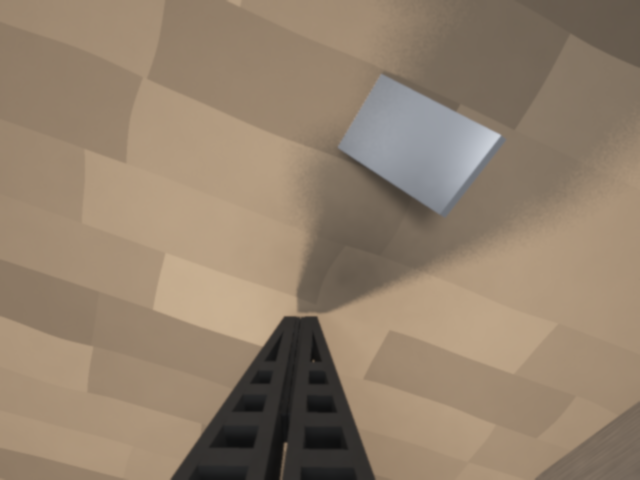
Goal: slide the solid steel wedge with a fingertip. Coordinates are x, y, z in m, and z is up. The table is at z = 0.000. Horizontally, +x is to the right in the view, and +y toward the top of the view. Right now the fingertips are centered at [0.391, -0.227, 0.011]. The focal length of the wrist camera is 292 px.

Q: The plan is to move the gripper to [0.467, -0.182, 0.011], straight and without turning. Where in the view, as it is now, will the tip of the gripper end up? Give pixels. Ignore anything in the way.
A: [530, 216]

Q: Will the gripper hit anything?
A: No.

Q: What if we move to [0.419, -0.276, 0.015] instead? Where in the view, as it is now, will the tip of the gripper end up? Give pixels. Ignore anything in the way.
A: [370, 430]
